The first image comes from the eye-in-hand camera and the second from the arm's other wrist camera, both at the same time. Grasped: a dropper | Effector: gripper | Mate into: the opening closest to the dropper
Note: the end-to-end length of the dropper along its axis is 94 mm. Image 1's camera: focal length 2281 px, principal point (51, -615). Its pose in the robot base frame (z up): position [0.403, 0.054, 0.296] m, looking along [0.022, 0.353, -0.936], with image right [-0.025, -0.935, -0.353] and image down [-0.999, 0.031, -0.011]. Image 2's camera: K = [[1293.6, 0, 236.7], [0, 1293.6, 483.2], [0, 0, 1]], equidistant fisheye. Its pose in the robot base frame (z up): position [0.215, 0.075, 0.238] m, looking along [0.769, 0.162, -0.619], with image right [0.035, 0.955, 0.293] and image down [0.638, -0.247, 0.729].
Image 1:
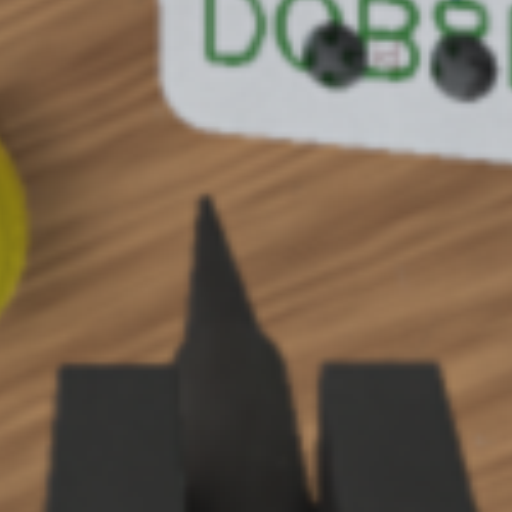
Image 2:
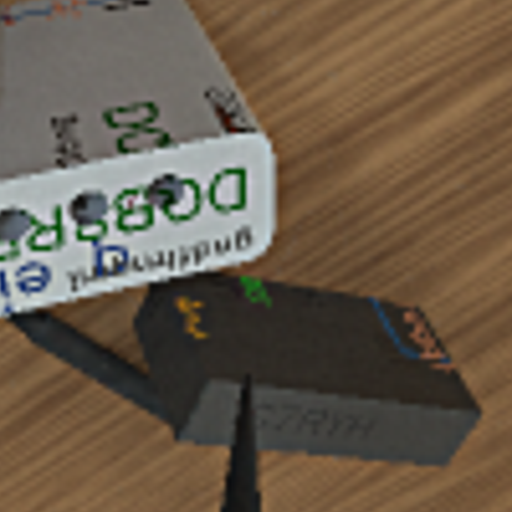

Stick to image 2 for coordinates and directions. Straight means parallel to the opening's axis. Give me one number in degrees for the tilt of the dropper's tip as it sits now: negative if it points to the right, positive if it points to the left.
-18°
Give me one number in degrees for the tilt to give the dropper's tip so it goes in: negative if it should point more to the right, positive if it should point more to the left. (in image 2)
+18°
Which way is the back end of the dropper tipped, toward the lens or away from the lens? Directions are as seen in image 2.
Toward the lens
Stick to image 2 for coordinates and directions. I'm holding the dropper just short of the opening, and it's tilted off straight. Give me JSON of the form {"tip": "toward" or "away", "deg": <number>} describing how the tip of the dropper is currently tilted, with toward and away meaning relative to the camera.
{"tip": "away", "deg": 7}
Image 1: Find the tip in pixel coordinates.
(205, 202)
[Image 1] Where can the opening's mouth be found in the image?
(335, 55)
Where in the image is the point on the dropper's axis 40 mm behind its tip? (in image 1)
(235, 433)
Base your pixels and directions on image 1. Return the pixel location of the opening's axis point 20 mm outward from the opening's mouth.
(282, 114)
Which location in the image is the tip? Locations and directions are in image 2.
(248, 377)
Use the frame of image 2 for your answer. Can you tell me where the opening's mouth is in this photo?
(165, 191)
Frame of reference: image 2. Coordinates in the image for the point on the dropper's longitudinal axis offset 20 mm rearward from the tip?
(241, 488)
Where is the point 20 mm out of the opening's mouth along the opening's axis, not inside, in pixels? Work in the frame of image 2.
(199, 268)
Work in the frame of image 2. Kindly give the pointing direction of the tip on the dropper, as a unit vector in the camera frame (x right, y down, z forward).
[0.04, -0.75, 0.66]
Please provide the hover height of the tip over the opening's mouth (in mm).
44 mm
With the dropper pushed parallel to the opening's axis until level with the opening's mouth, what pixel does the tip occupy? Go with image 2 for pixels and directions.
(165, 191)
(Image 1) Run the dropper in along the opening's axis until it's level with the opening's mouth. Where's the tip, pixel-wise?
(335, 57)
